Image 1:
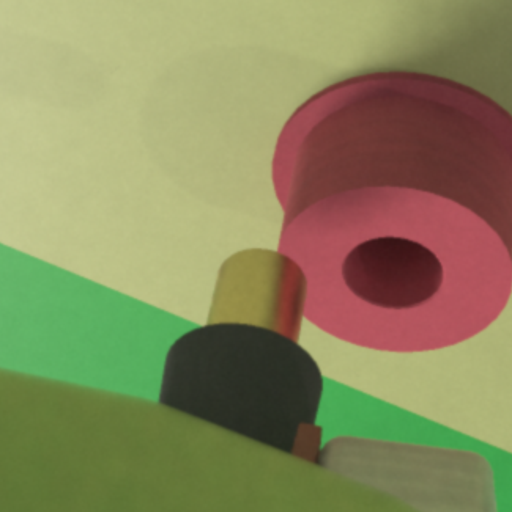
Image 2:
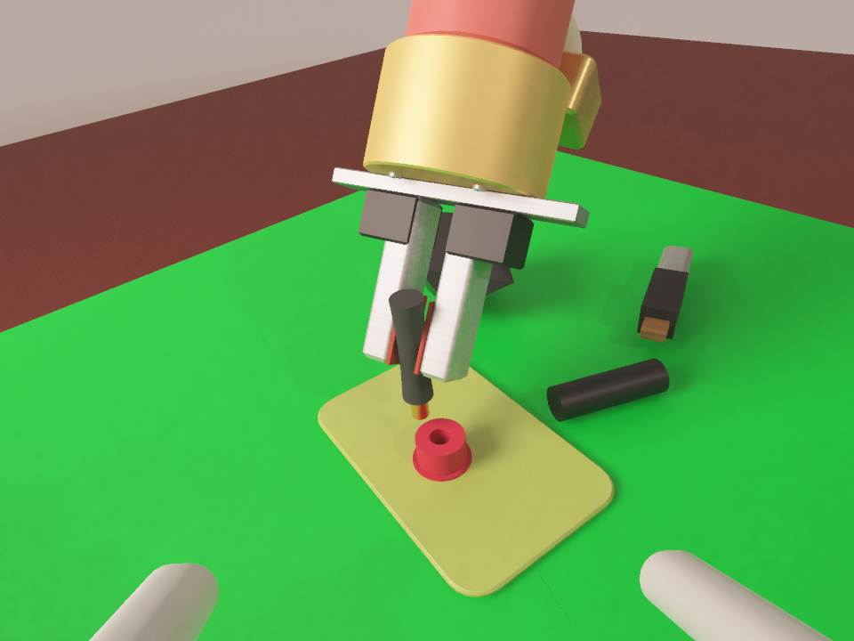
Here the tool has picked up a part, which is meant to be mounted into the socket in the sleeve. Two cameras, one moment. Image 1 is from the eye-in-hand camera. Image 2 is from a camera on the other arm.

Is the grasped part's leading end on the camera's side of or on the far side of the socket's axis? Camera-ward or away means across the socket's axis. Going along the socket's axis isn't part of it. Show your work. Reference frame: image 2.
Image 2: tip at x=420, y=413, socket at x=440, y=436
Image 1: tip at x=263, y=278, socket at x=393, y=273
Let g be the gap along the axis, d the offset away from image 2's camera, and s the offset to the right in image 2
s ≈ -6.9 mm
In image 2 it looks 9.8 mm out along the axis: 0.69 g + 0.73 d + 0.02 s = 9.8
In image 1 it looks 1.7 mm out along the axis: 0.72 g - 0.56 d - 0.4 s = 1.7
Solving: g = 5.3 mm, d = 8.6 mm
Final answer: Far side

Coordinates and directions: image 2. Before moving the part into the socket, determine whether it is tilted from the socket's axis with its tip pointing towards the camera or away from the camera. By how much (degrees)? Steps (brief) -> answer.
Tip at x=420, y=413
50 mm back along its center line: x=407, y=312
If it were straight, that would be at x=407, y=312
The difference has a component of 0.0 px towards the camera
At about 1.58 px/mm, that's 0.0 / 1.58 = 0.0 mm
Its tail end leans asin(0.0 / 50) = 0° that way
Final answer: 0°

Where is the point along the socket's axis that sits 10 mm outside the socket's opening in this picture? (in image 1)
x=383, y=361

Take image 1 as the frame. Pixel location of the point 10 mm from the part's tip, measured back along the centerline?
x=244, y=371

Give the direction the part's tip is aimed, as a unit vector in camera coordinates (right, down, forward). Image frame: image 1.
[0.14, -0.66, 0.73]

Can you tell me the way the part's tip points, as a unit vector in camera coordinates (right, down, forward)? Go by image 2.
[0.09, 0.81, 0.58]

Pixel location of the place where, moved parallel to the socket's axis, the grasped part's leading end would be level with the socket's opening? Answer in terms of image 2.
x=421, y=422

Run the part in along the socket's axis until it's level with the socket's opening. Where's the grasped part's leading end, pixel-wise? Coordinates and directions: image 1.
x=271, y=234

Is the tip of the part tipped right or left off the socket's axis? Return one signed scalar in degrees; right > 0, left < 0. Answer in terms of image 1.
0
